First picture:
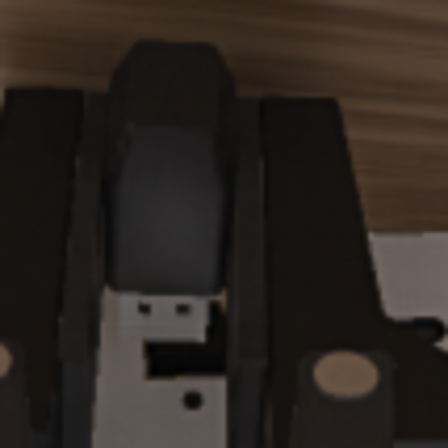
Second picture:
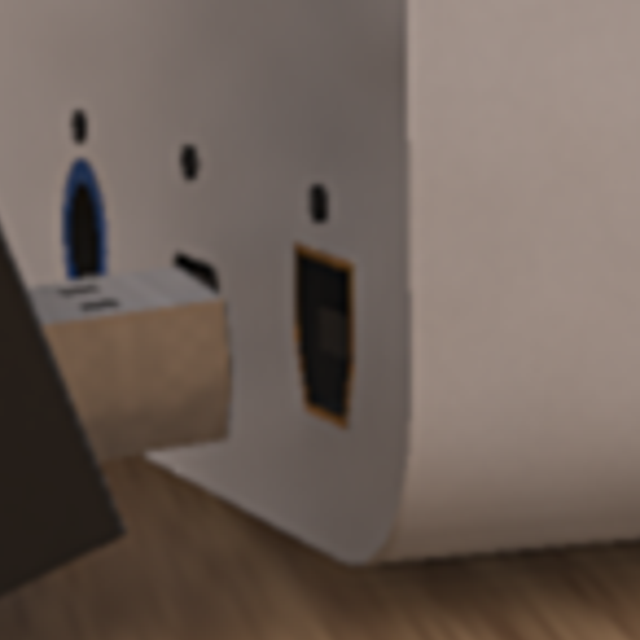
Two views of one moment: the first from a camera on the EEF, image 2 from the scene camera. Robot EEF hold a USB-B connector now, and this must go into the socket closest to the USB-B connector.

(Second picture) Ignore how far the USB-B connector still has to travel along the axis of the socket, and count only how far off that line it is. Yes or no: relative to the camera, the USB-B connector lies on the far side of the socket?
No
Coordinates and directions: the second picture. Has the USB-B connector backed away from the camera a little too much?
No
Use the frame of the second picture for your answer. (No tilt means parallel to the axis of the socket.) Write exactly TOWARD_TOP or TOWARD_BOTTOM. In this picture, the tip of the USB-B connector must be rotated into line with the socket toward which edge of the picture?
TOWARD_BOTTOM
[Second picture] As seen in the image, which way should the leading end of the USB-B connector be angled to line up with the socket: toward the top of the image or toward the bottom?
bottom
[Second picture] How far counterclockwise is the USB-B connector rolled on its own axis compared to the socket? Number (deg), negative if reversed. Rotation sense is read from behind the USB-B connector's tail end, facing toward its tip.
-4
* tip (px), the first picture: x=163, y=308
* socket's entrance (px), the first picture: x=189, y=339
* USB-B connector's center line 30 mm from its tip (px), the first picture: x=172, y=114
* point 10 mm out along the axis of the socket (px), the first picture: x=192, y=292
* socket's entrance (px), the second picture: x=324, y=336
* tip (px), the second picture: x=208, y=354
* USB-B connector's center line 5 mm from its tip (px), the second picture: x=109, y=369
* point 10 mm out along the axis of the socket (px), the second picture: x=129, y=350
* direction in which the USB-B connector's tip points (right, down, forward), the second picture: [0.90, -0.13, 0.41]
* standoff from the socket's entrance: 6.8 mm
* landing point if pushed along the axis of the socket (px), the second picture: x=342, y=344
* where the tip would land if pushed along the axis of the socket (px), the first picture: x=162, y=339
